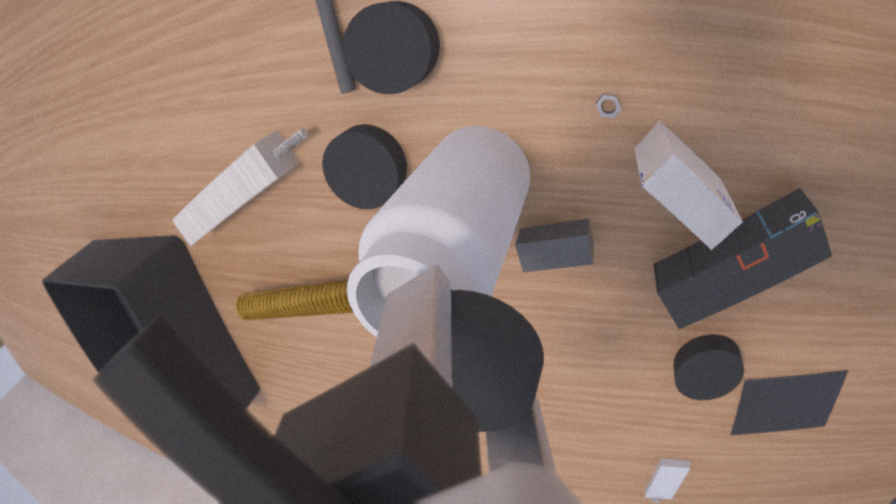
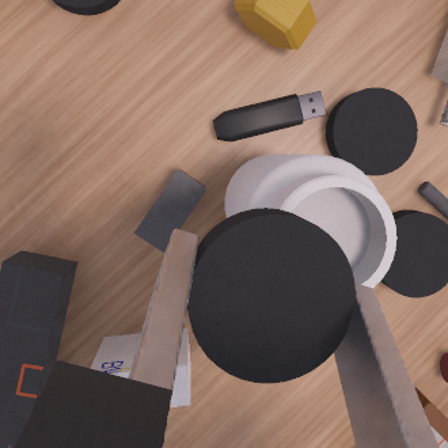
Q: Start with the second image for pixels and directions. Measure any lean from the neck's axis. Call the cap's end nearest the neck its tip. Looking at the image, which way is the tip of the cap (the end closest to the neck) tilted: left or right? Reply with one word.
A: left
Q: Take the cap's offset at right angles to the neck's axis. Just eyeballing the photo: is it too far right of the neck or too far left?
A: It's too far left.
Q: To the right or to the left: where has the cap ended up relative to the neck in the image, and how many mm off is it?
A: To the left, 22.0 mm
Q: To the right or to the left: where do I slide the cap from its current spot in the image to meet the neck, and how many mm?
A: To the right, 22.0 mm
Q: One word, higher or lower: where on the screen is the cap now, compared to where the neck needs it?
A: lower
